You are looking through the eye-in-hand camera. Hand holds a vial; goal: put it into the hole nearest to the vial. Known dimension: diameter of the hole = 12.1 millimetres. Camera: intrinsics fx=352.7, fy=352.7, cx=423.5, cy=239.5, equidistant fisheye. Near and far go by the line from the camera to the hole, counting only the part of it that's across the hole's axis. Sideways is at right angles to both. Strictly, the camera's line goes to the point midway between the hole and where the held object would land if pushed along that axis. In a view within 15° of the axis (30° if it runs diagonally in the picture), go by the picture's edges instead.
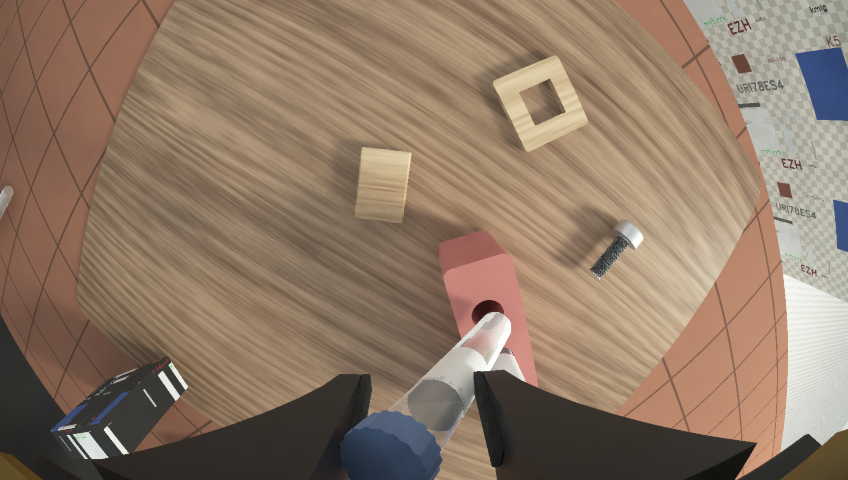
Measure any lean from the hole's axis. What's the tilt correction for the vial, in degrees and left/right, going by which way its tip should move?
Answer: 16° left
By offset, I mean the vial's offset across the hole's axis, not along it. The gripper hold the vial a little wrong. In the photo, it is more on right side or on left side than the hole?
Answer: Right side
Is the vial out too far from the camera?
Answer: Yes
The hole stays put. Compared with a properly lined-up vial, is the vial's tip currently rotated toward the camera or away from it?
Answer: The tip is rotated 21° away from the camera.
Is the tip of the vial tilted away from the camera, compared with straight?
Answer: Yes
